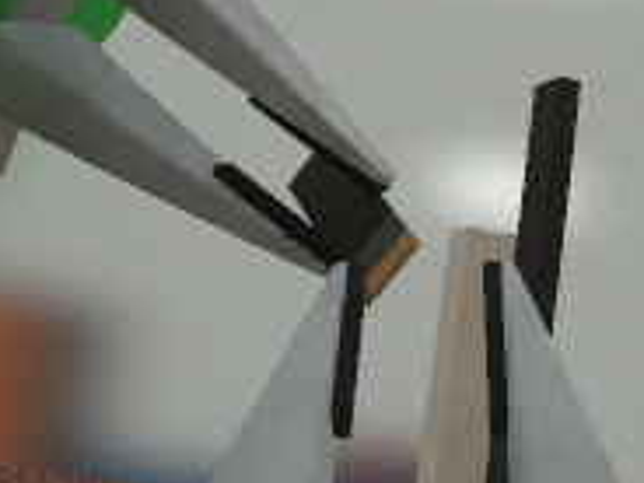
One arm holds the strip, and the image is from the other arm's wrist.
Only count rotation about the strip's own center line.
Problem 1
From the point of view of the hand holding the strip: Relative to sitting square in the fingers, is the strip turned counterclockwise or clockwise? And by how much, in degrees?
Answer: Counterclockwise, 12.4 degrees
